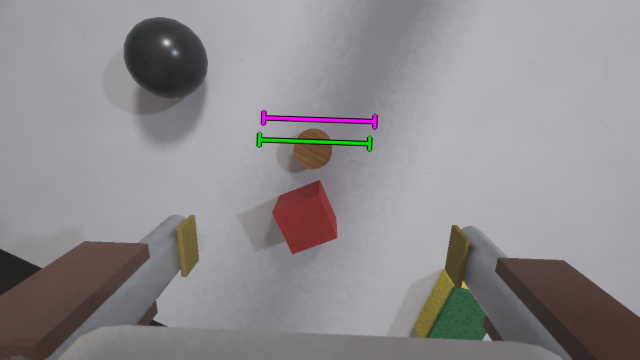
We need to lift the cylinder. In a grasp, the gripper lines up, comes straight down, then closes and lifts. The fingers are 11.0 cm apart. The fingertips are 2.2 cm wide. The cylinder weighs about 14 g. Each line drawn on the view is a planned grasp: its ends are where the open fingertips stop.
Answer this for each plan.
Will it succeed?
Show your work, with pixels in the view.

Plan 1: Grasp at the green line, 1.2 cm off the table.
Open fingertips: (259, 139) and (369, 143)
Way in: clear.
The fingers overlap it by 0.9 cm from their tips.
Width at the pads: 3.6 cm
Once gripped, the pads press on it head-on.
Weight: about 14 g
Center of mass: (313, 148), 0.7 cm horizontally from the middle of where it's gripped
The pads can hold that.
Answer: Yes
